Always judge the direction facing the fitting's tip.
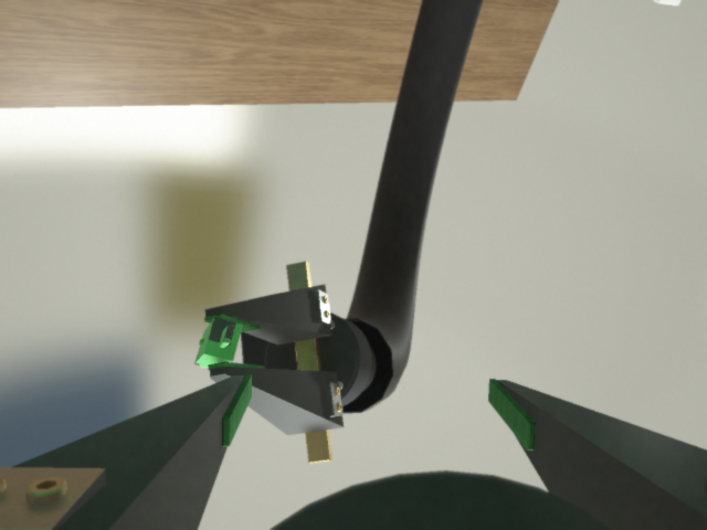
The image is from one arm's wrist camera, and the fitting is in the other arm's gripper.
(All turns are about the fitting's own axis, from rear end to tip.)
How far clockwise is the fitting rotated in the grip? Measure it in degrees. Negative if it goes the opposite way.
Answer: 20
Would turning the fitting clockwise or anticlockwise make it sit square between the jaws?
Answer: anticlockwise
